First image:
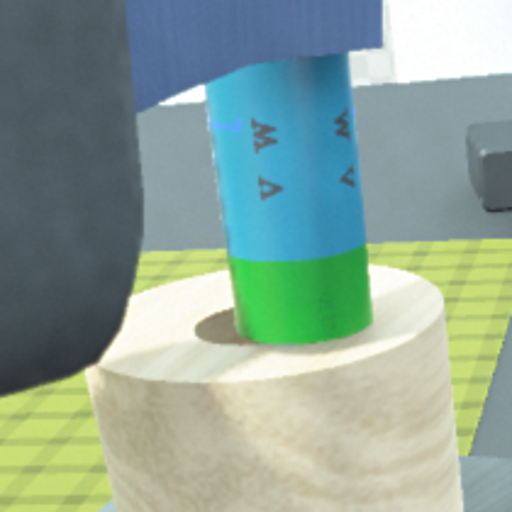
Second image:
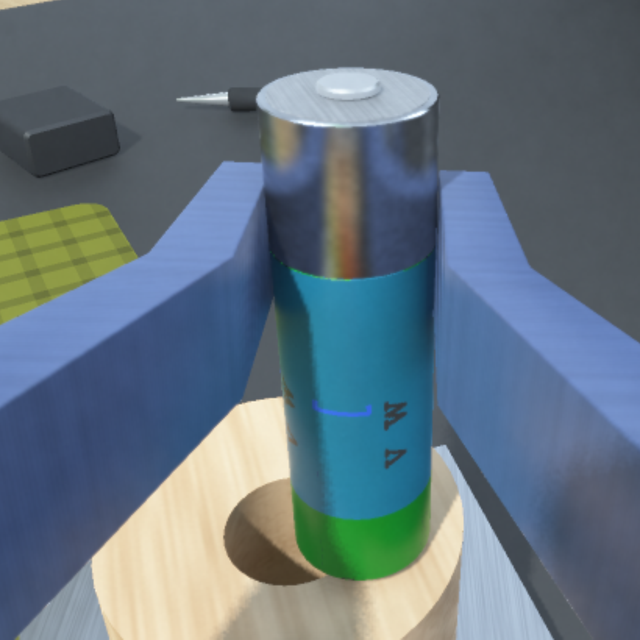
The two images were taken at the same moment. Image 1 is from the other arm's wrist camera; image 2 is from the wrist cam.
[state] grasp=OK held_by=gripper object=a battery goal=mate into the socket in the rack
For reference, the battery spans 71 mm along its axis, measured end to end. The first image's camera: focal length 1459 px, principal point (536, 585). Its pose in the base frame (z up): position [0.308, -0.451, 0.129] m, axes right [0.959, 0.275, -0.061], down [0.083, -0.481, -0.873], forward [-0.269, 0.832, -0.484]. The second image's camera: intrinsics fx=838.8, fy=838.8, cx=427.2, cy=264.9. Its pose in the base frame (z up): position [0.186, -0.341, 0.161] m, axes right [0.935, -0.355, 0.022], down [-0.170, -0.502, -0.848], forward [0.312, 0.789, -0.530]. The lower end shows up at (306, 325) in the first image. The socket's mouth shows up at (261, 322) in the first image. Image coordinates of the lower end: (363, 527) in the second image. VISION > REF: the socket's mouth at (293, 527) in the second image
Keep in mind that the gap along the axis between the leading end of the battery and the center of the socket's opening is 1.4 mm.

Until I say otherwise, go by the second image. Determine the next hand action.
Swing the battery's tail end 3° towards the camera, pivoting on its lower end. Move the battery 10.9 mm left and 2.6 mm away from the camera. Then slide it straight in.
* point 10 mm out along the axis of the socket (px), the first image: (251, 260)
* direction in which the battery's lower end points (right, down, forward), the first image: [0.04, 0.89, 0.45]
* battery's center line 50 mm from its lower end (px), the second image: (353, 245)
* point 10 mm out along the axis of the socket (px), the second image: (289, 482)
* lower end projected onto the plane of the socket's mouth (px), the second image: (363, 533)
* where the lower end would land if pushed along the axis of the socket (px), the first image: (307, 334)
